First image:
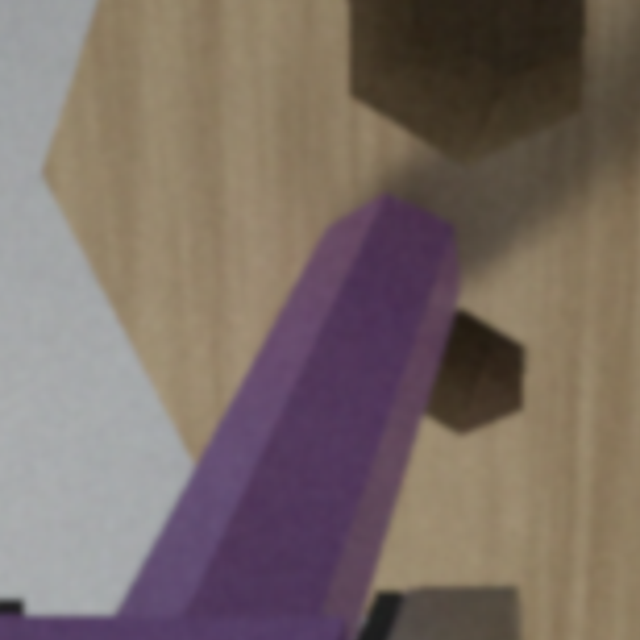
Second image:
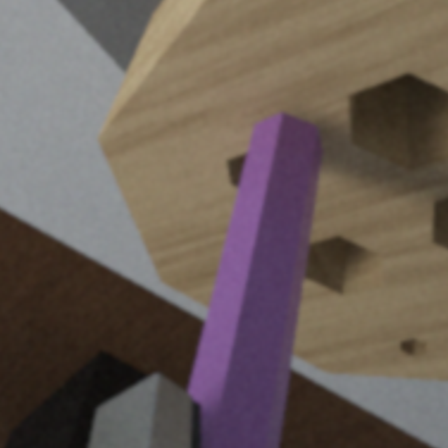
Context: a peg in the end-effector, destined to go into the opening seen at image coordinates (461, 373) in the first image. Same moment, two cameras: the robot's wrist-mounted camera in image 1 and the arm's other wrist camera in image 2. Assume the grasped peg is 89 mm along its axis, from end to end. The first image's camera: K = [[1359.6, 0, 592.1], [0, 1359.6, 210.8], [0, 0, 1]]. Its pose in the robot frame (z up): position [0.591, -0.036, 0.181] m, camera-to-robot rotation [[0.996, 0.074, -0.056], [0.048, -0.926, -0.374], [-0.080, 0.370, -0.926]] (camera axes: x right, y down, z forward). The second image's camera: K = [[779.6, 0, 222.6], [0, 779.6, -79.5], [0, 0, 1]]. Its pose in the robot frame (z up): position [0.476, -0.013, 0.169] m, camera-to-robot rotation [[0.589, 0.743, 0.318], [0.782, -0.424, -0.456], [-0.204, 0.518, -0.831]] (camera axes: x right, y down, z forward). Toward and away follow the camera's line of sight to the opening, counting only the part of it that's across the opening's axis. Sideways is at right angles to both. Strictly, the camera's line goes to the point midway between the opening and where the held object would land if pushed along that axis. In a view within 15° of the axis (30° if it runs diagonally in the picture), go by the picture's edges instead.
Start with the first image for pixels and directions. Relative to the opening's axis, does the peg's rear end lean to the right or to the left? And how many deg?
2° right
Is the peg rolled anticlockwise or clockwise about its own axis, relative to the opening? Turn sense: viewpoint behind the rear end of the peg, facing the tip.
anticlockwise
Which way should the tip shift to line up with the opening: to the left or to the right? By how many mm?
10.7 mm right
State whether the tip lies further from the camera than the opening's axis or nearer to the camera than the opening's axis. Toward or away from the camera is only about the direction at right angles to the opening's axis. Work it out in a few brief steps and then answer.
The first image: tip at [393, 259], opening at [461, 373]
The second image: tip at [288, 137], opening at [258, 174]
Let g be the gap along the axis, d the offset away from the first image's camera, and s the offset to the right in the first image
s ≈ -10.7 mm
In the first image it looks -8.3 mm out along the axis: 0.5 g + 0.86 d + 0.07 s = -8.3
In the second image it looks -8.2 mm out along the axis: 0.77 g + 0.25 d + 0.59 s = -8.2
Solving: g = 0.5 mm, d = -9.1 mm
So: nearer
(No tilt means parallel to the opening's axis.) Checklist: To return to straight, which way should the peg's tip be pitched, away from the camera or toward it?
The tip should be pitched 2° away from the camera.
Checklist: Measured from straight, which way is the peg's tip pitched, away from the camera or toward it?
The tip is pitched 2° toward the camera.
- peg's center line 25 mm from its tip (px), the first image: [336, 396]
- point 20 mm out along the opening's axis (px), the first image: [423, 482]
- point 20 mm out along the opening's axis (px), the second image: [241, 259]
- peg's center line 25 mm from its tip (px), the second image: [266, 251]
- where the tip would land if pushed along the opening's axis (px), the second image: [289, 135]
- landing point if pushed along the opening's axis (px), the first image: [394, 257]
